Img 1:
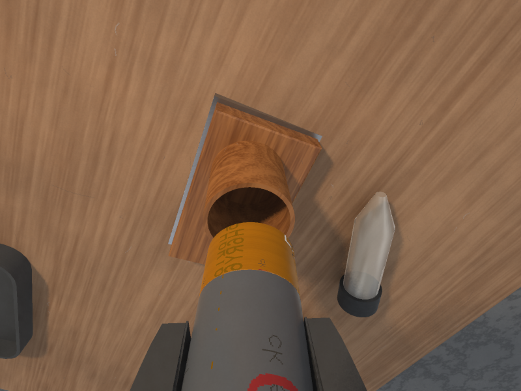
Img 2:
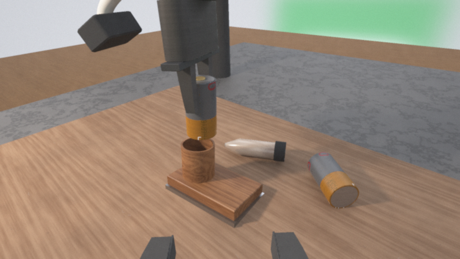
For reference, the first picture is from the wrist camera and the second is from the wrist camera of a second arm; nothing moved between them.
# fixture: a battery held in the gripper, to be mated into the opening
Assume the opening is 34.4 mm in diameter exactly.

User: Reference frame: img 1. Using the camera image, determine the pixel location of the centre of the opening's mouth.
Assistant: x=249, y=222

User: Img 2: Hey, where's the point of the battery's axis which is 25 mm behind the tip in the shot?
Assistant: x=201, y=112

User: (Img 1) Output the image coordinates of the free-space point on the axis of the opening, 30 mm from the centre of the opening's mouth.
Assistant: x=251, y=277

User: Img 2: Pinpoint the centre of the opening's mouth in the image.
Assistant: x=198, y=143

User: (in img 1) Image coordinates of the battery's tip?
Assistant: x=251, y=255

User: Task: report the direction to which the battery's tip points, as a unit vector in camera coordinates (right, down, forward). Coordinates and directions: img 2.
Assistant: [-0.02, 0.89, 0.46]

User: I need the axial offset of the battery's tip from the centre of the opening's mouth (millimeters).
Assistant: 14

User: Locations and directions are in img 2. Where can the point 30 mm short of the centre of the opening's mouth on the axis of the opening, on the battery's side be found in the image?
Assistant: x=197, y=119

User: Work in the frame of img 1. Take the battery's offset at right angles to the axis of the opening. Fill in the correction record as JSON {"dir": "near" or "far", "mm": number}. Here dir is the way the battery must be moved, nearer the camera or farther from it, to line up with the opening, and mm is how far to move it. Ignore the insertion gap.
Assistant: {"dir": "near", "mm": 5}

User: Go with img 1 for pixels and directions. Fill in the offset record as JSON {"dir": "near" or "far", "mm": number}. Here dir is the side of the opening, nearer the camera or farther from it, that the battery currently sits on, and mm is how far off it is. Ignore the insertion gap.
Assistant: {"dir": "far", "mm": 5}

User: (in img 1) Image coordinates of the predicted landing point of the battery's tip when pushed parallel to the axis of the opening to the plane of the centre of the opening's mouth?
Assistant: x=250, y=231

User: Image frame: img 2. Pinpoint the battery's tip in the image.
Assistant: x=201, y=132

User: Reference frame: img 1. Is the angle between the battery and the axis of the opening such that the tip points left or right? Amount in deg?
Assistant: 2° right

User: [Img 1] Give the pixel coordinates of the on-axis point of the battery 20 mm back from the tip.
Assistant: x=249, y=297

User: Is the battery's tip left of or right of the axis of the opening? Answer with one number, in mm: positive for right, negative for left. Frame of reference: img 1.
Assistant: 0

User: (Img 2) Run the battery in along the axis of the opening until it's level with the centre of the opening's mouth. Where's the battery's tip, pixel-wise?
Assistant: x=202, y=144
